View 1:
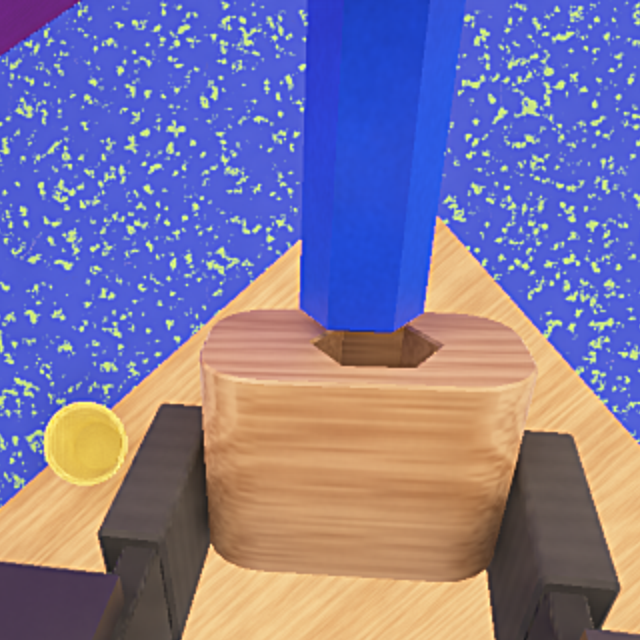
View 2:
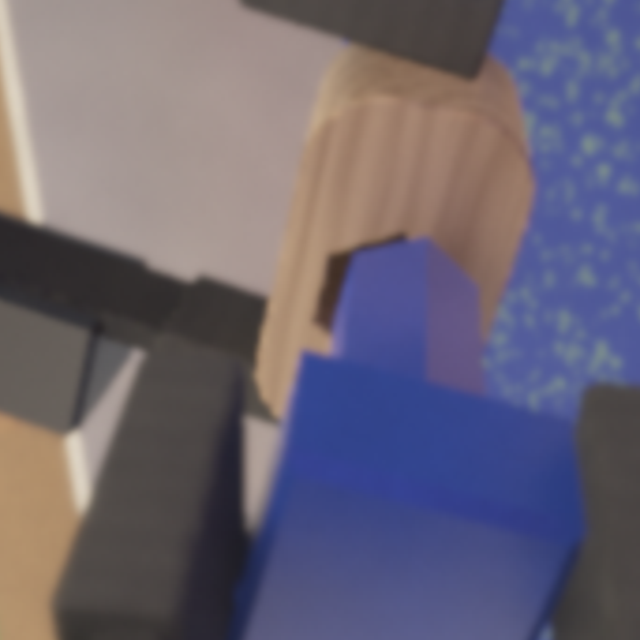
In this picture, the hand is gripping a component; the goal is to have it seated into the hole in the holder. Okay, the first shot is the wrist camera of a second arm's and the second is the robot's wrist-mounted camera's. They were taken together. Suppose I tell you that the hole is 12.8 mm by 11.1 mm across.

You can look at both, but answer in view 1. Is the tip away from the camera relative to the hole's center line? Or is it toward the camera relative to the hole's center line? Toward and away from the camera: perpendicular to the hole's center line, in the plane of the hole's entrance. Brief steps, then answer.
View 1: tip at (360, 313), hole at (376, 343)
View 2: tip at (405, 300), hole at (384, 302)
Let g be the gap along the axis, d the offset away from view 1's camera, and s the offset to the right in view 1
s ≈ -1.8 mm
In view 1 it looks 2.8 mm out along the axis: 0.93 g + 0.37 d + 0.01 s = 2.8
In view 2 it looks 1.8 mm across the axis (right is positive): 0.97 d - 0.24 s = 1.8
Solving: g = 2.5 mm, d = 1.4 mm
So: away
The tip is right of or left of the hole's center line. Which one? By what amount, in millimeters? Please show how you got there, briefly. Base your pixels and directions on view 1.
Tip at (360, 313), hole at (376, 343)
Gap along the axis ≈ 2.5 mm
Pushed straight in, it lands at (358, 337)
Its miss has a component of 17.9 px left
Scale that way ≈ 10.0 px/mm
Offset = 17.9 / 10.0 = 1.8 mm
So: left, 1.8 mm
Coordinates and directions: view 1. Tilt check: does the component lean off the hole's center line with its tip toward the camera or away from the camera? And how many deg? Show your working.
If it were straight, the component would be seen about 71° from end-on
It's seen about 71° from end-on
Its tail end leans 71 - 71 = 0°
So: 0 degrees
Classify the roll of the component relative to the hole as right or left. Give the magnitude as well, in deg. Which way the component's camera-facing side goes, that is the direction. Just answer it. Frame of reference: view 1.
left, 2 degrees
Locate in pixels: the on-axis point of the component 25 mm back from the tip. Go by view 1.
(385, 5)
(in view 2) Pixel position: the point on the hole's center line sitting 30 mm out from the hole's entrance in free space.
(370, 487)
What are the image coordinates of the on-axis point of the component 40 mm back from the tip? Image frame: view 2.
(393, 584)
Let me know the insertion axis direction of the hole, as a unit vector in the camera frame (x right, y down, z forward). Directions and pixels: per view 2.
[0.14, -0.55, 0.83]
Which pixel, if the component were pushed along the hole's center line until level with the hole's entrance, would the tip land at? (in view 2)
(406, 288)
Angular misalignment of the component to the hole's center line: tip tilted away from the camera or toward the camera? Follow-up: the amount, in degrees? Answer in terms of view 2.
0 degrees
